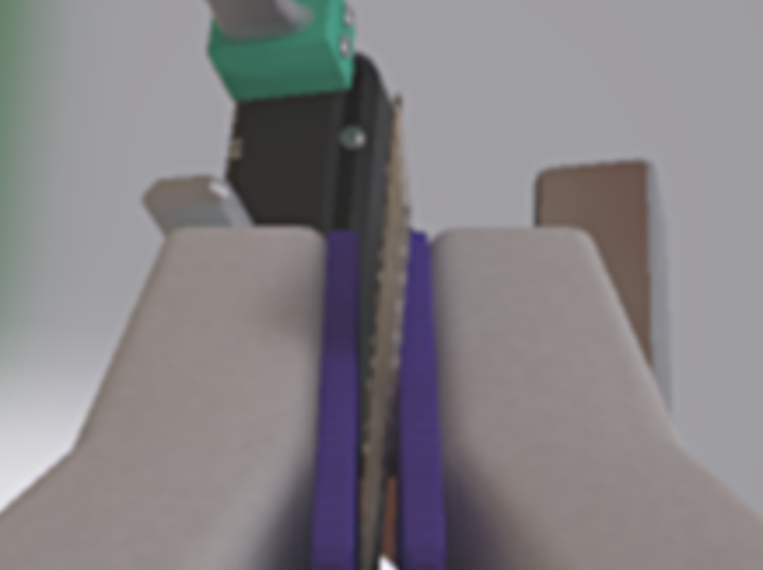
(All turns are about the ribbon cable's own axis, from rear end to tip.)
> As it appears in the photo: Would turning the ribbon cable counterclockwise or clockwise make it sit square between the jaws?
counterclockwise

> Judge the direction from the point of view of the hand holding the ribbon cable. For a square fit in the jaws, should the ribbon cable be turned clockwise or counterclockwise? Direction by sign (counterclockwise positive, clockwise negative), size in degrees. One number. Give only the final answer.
5

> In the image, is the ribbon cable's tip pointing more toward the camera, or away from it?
away

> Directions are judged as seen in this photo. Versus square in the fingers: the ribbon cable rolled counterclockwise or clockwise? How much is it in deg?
5° clockwise
